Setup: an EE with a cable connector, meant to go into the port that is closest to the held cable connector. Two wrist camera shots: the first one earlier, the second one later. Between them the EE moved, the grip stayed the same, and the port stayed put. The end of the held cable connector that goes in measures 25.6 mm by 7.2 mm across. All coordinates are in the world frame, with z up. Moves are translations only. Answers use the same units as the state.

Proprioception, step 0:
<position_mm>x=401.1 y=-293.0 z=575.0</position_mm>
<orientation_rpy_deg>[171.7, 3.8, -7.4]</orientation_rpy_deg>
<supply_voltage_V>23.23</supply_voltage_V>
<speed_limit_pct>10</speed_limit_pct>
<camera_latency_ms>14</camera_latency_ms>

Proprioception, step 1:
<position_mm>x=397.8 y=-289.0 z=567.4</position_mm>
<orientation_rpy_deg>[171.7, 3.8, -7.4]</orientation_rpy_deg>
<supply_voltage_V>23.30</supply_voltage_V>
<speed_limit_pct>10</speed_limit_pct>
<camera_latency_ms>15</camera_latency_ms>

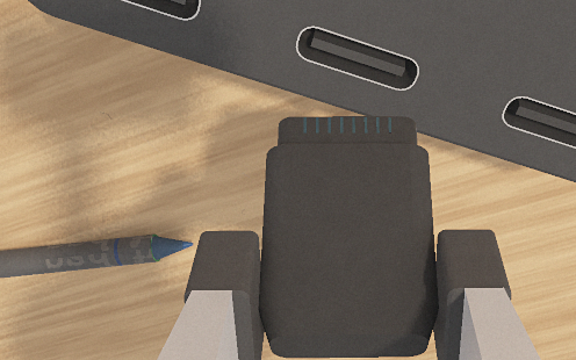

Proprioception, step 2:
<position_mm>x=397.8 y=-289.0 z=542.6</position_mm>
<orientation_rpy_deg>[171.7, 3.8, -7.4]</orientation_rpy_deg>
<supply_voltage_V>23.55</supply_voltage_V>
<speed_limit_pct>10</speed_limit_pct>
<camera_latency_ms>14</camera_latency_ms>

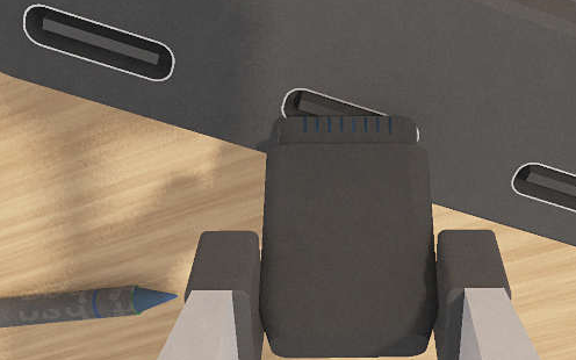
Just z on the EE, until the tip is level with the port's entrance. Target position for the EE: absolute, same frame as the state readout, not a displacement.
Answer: x=397.8 y=-289.0 z=539.6
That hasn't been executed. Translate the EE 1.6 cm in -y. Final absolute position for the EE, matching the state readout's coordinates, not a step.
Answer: x=397.8 y=-305.0 z=542.6
